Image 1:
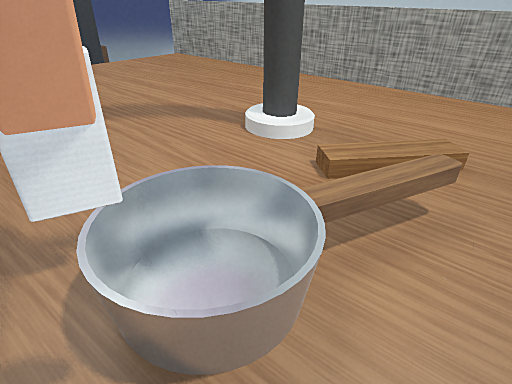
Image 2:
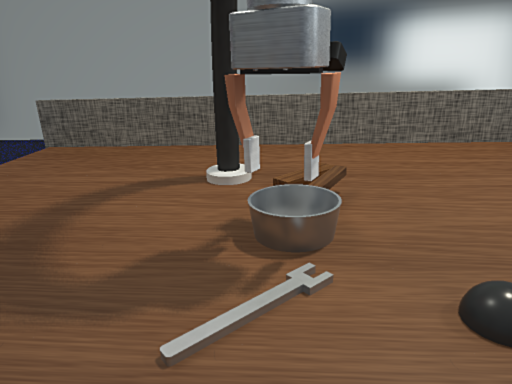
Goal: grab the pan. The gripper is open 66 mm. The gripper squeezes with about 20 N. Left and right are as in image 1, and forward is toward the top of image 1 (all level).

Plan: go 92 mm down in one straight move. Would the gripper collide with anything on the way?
Yes
